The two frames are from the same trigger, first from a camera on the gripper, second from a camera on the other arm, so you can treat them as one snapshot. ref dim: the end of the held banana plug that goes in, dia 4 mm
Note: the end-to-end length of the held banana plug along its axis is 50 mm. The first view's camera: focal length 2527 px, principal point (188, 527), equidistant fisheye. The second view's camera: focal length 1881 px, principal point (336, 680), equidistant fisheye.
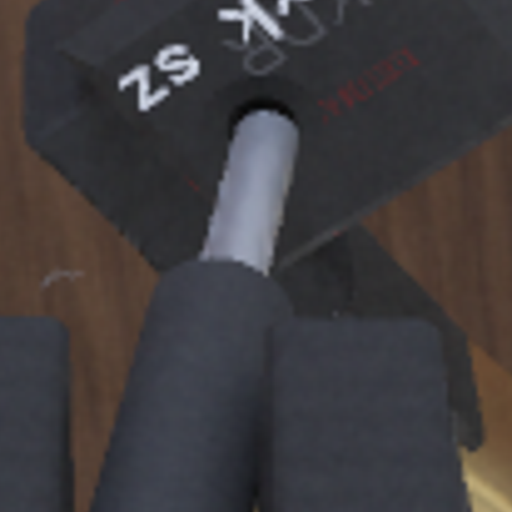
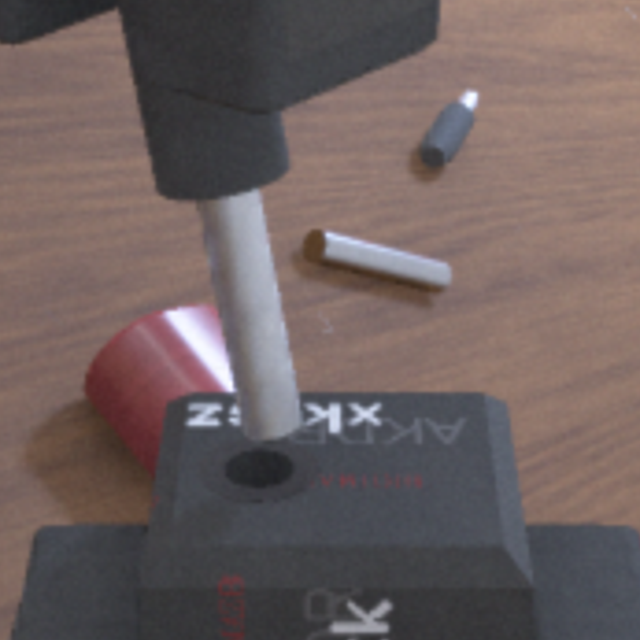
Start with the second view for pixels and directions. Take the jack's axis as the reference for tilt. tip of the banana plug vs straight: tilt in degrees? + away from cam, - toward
-5°
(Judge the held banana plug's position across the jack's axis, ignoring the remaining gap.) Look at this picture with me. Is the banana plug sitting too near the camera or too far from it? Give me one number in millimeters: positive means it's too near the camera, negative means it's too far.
-1 mm
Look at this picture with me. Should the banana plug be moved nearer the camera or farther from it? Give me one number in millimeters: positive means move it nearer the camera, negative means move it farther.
+1 mm
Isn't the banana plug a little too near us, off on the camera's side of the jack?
No
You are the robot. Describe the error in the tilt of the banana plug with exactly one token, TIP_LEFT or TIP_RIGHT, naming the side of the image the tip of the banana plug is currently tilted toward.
TIP_RIGHT
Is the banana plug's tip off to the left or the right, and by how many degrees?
The right, 9°
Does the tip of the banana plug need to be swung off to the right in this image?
No.
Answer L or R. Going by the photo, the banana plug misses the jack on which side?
R
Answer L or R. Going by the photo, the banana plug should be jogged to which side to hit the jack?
L
